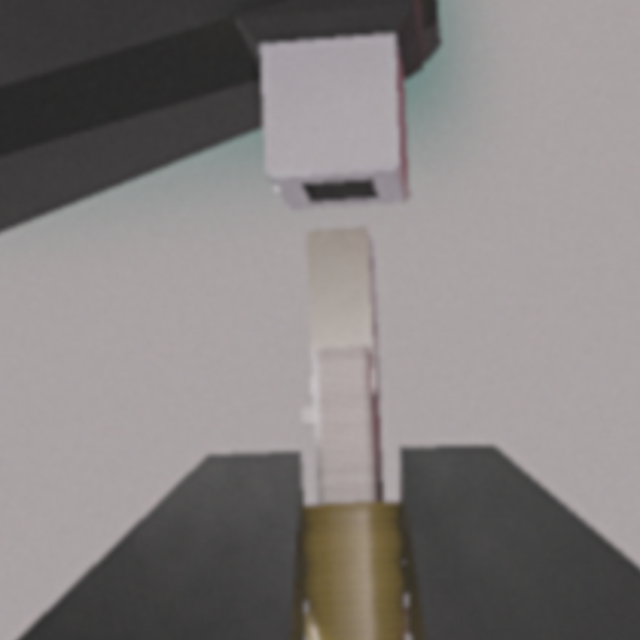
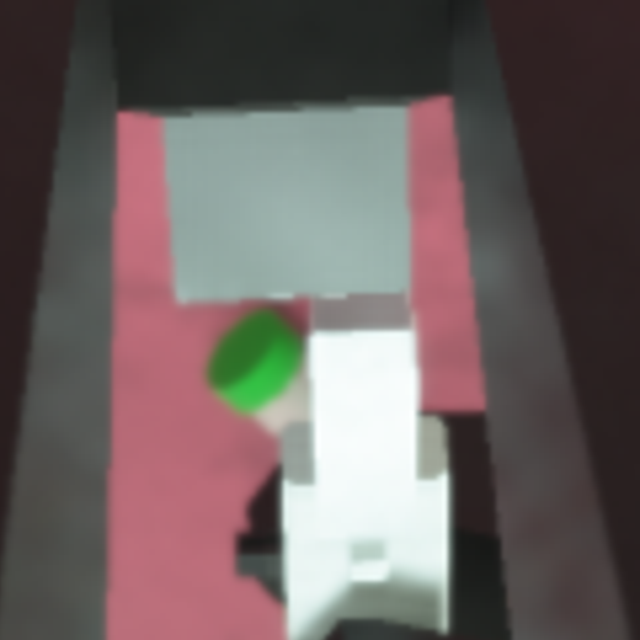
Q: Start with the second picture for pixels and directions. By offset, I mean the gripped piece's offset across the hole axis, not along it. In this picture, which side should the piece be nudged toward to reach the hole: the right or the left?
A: It should be nudged toward the left.
